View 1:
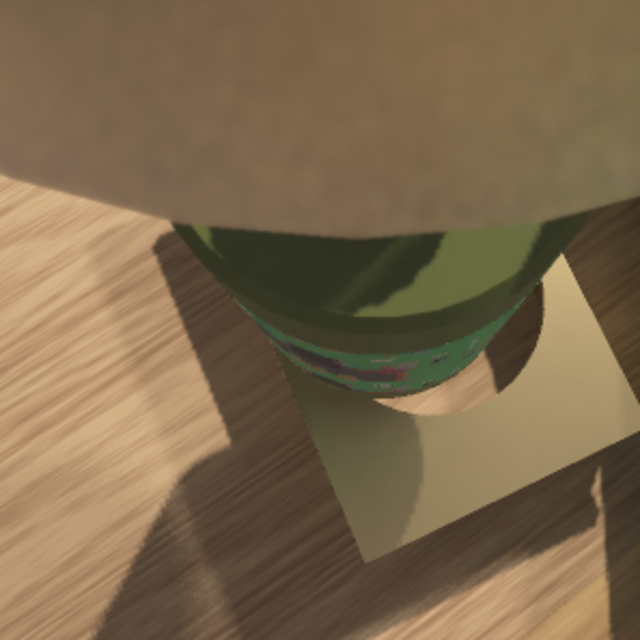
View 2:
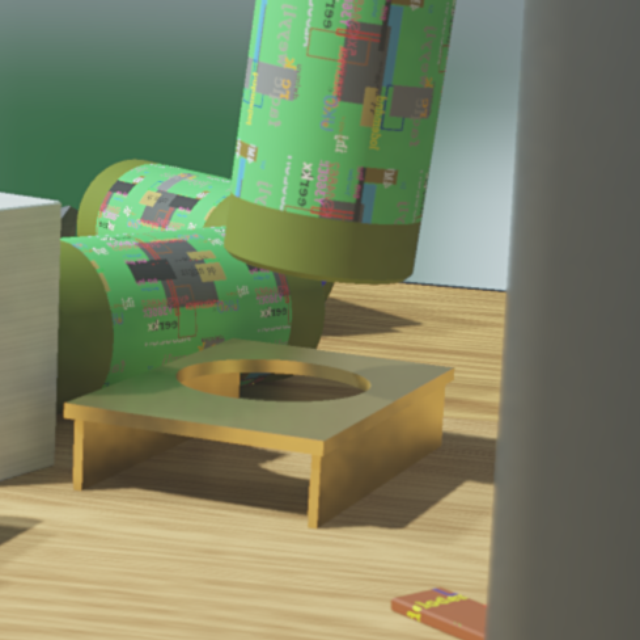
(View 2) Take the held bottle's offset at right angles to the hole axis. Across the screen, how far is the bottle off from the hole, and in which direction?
13.1 mm to the right

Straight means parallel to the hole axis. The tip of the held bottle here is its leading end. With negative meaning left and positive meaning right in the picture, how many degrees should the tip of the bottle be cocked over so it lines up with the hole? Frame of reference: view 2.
5.1°

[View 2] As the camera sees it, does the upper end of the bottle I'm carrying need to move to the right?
No

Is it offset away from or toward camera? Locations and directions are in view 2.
Toward

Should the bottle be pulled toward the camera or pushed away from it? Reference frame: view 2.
pushed
